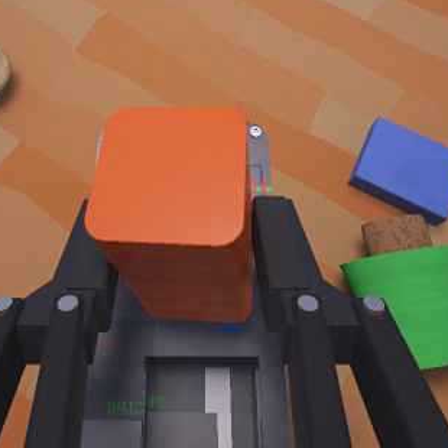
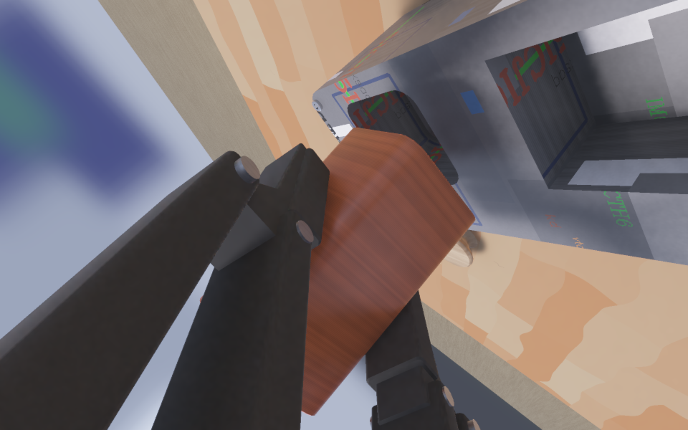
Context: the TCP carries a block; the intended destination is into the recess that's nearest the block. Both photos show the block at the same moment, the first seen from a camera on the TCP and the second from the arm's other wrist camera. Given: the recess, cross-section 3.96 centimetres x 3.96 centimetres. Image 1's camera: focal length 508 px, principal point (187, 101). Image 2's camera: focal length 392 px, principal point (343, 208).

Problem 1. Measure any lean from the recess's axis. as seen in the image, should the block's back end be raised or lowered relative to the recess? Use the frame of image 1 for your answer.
it should be lowered.

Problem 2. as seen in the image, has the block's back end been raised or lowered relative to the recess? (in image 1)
it's been raised.

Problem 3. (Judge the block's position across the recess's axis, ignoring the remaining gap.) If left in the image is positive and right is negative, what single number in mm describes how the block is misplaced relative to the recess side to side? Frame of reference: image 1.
+1 mm

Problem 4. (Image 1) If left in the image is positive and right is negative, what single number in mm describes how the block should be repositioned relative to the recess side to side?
-1 mm

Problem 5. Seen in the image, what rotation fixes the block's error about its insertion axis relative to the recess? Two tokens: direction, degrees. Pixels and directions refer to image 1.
anticlockwise 5

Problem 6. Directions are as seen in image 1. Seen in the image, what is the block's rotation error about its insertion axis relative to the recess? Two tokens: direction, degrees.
clockwise 5

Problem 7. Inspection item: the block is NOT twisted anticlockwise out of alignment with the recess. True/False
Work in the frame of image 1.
True

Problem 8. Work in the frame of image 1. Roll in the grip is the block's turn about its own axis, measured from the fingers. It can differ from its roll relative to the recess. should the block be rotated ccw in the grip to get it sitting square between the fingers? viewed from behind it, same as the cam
yes

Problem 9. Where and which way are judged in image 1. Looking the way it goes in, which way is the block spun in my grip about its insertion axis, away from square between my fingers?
Clockwise

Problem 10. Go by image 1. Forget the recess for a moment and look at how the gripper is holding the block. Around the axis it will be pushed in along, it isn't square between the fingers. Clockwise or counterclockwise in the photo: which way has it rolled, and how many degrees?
clockwise, 5 degrees

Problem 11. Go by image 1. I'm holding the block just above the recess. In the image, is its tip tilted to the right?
Yes

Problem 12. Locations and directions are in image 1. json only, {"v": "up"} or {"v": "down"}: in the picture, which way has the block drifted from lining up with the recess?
{"v": "down"}
